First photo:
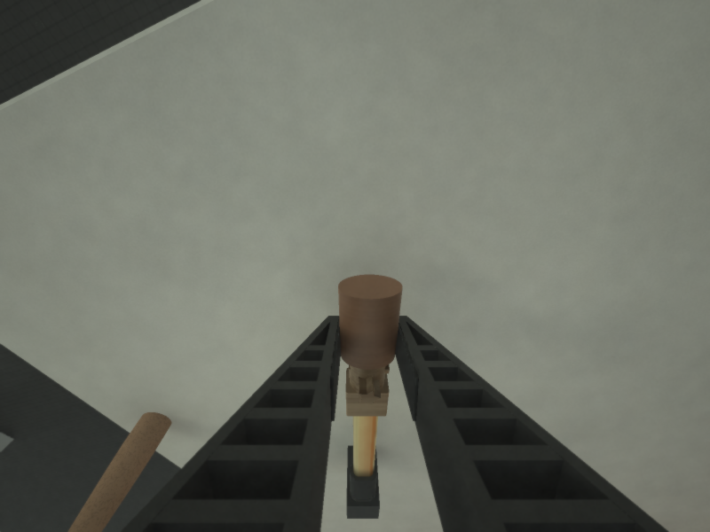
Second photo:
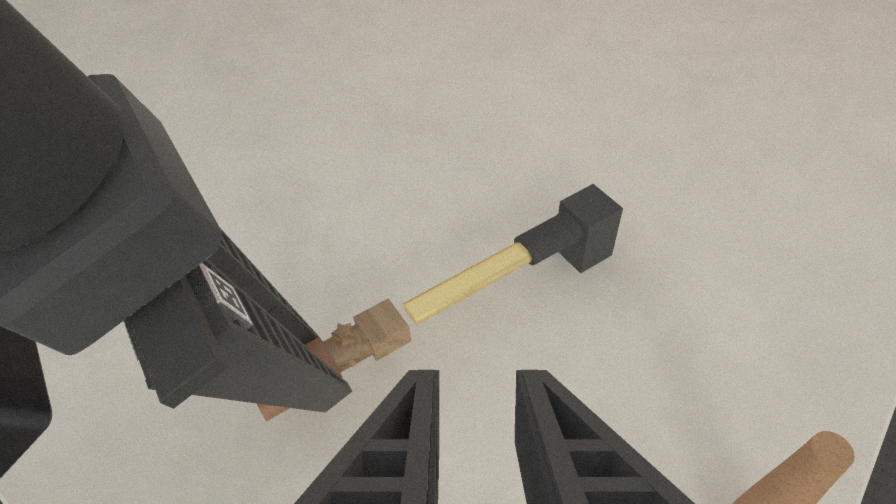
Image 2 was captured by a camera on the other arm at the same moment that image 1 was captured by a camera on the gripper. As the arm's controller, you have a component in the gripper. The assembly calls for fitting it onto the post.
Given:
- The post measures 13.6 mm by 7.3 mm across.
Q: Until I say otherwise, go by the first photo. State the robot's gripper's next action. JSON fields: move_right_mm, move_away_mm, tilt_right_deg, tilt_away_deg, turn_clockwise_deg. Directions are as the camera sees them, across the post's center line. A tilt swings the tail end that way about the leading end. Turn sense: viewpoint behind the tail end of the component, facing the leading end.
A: {"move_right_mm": 0.0, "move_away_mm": 0.0, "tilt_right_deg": 0, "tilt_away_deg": 0, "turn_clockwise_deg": 0}
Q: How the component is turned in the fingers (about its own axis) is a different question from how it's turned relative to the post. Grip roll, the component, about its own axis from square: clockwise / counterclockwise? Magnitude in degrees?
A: 0 deg
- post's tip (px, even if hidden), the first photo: (365, 409)
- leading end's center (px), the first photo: (366, 403)
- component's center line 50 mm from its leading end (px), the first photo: (368, 332)
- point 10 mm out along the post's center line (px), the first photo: (366, 397)
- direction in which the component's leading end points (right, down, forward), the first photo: [0.00, 0.86, 0.51]
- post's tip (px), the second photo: (409, 314)
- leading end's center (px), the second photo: (400, 319)
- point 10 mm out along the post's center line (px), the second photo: (391, 324)
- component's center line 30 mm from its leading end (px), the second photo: (343, 350)
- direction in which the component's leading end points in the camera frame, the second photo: [0.84, -0.44, 0.32]
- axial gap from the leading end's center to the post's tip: 5.3 mm
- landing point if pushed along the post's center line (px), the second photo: (409, 314)
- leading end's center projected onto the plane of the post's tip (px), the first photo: (365, 409)
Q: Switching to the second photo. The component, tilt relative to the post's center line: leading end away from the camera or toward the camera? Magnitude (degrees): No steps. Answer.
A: 0 deg
